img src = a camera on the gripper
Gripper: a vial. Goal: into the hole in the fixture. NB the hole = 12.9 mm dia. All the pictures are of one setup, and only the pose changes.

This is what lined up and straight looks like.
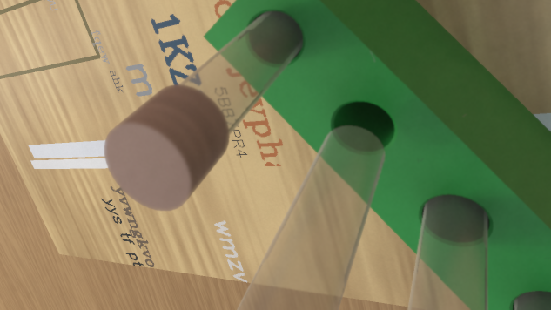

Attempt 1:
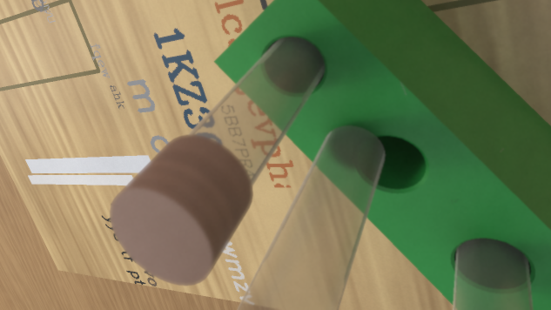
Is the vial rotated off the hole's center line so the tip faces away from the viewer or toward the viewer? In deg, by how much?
away, 0.2°
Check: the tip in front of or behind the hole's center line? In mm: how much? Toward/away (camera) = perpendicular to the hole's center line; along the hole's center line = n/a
in front, 1.0 mm
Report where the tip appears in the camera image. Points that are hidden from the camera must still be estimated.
(354, 149)
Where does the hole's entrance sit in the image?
(390, 164)

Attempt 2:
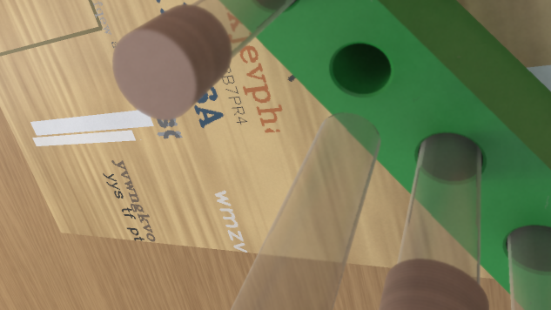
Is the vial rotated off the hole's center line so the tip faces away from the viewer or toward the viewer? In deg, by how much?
toward, 2.0°
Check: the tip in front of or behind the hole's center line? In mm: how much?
behind, 6.5 mm
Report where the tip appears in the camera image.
(349, 135)
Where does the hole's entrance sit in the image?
(360, 70)

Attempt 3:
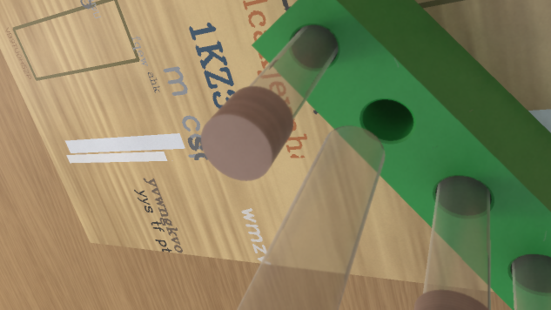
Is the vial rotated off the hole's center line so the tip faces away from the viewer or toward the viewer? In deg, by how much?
0.0°
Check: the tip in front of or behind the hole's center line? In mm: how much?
in front, 10.9 mm
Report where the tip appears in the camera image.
(354, 149)
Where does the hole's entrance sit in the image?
(387, 121)

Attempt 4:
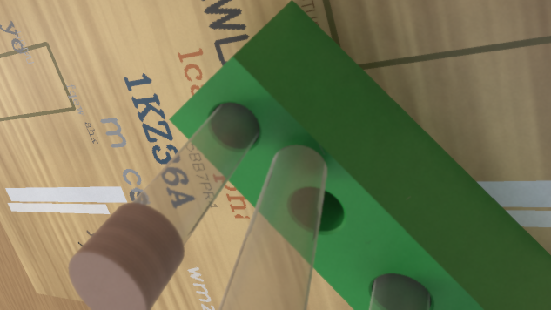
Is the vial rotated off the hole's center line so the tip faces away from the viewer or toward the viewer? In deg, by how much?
away, 6.0°
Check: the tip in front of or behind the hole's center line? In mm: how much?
in front, 12.3 mm
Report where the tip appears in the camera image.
(299, 167)
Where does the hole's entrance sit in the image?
(315, 211)

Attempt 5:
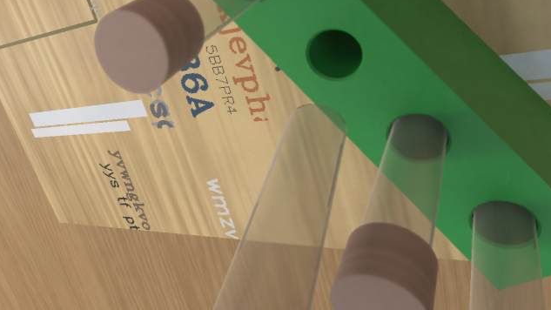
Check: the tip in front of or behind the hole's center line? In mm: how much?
behind, 5.8 mm
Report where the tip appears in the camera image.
(317, 125)
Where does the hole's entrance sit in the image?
(334, 55)

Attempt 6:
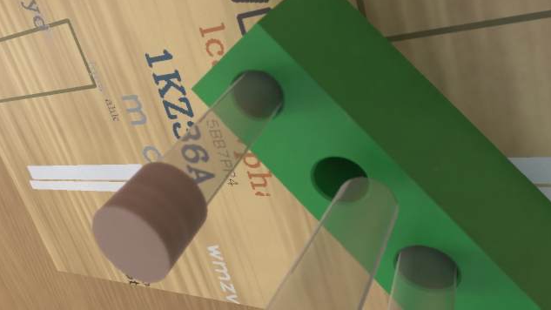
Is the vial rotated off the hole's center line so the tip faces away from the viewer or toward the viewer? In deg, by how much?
away, 8.0°
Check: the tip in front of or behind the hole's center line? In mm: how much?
in front, 3.7 mm
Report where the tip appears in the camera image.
(368, 201)
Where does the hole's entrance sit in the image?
(340, 181)
